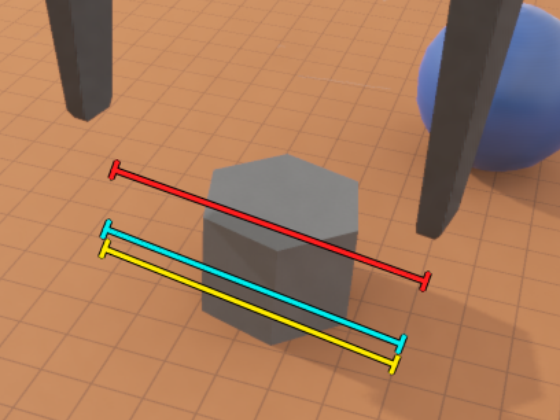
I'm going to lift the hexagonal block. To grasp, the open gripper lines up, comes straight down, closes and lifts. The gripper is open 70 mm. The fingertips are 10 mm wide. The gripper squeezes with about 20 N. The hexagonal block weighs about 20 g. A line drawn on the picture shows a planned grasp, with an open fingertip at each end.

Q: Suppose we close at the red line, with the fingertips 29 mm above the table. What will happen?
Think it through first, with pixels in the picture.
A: Open fingertips: (114, 169) and (425, 281)
Way in: clear.
Between the pads: nothing. They close 4 mm short of it.
Answer: The fingers miss it, and close on air.
